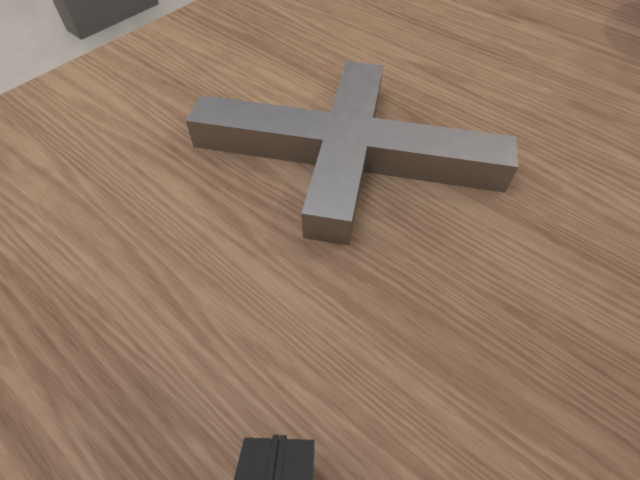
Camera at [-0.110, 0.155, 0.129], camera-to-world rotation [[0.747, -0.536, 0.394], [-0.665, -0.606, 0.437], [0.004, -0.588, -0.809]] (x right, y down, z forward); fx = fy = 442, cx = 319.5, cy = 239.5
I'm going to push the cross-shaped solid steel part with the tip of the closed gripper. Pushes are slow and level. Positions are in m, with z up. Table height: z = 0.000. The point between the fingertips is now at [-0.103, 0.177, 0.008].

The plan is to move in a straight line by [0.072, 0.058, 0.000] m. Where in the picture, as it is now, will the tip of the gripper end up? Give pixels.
[333, 185]

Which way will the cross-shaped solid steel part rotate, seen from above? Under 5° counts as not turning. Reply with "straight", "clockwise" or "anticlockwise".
straight
